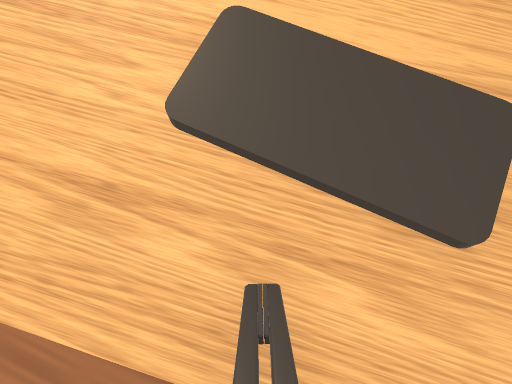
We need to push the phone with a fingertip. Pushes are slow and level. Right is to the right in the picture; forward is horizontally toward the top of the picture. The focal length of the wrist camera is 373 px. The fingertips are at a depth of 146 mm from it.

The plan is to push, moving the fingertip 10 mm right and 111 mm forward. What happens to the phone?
It slides, and turns clockwise by about 35° (seen from above).

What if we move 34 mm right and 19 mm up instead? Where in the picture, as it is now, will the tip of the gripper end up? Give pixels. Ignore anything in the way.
(360, 282)

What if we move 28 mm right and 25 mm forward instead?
(328, 225)

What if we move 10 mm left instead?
(236, 287)

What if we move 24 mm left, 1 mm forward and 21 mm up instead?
(190, 280)
